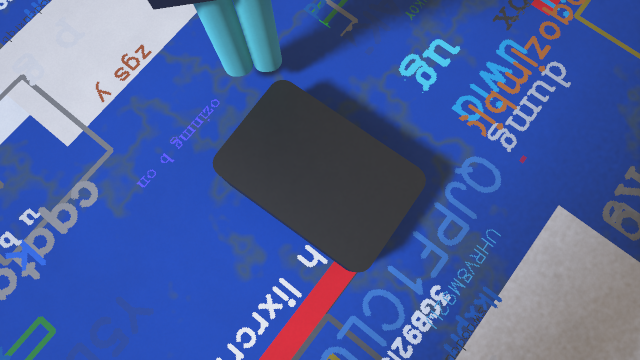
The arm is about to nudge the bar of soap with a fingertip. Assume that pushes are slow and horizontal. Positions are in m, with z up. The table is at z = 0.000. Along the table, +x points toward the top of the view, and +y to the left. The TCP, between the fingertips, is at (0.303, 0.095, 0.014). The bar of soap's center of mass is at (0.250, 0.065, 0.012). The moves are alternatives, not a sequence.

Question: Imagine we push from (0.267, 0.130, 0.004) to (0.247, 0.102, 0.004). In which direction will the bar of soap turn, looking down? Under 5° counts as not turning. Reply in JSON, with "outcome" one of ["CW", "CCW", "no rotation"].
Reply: {"outcome": "CCW"}

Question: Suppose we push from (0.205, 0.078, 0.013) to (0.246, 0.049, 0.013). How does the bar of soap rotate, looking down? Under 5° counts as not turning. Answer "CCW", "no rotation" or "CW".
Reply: CCW

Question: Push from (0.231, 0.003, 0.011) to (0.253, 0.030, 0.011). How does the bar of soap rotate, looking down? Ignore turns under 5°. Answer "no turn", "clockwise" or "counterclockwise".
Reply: counterclockwise

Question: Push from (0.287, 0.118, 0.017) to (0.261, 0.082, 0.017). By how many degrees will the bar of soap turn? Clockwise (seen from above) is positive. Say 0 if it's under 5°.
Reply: 0

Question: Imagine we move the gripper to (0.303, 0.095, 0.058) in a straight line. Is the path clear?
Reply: Yes.

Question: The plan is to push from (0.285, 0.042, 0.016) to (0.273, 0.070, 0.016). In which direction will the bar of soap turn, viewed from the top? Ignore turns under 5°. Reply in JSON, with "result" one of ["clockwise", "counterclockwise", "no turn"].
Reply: {"result": "counterclockwise"}
